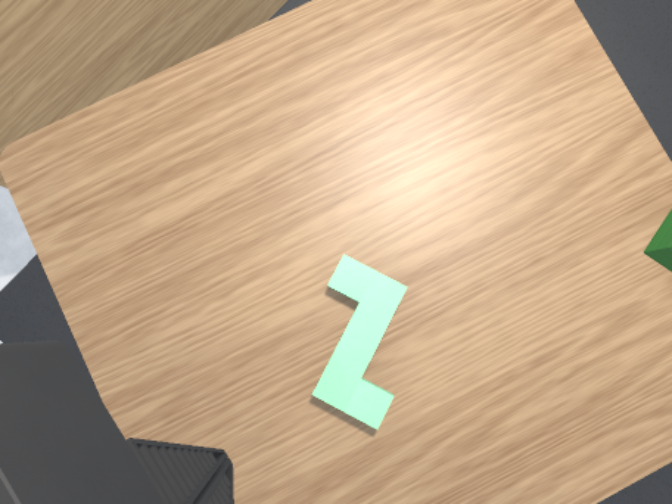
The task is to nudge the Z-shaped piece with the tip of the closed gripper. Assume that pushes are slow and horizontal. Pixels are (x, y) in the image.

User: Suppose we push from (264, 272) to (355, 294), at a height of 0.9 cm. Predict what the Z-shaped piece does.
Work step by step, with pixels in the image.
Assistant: In the image, it goes mostly right.
The center of mass is at (360, 339).
The push's line passes above the center of mass.
Pushing right, above the center of mass, turns it clockwise.
Answer: It slides, and turns clockwise by about 20° (seen from above).
